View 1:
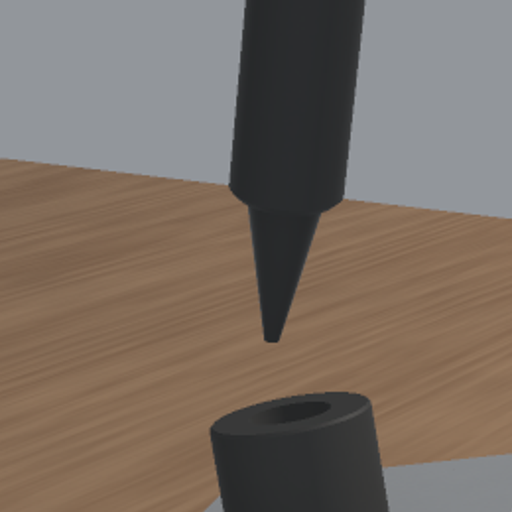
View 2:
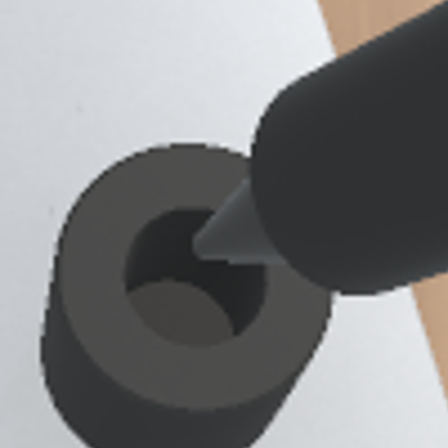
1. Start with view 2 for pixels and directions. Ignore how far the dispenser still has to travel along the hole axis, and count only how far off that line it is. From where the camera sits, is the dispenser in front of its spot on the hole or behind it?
in front

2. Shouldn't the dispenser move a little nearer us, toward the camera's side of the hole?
No

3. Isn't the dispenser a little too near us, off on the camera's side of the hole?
Yes

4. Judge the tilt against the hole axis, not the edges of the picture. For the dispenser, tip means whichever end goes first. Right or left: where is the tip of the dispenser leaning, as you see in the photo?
left

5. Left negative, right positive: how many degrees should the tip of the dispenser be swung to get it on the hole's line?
20°

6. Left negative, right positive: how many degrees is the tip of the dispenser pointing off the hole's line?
-20°
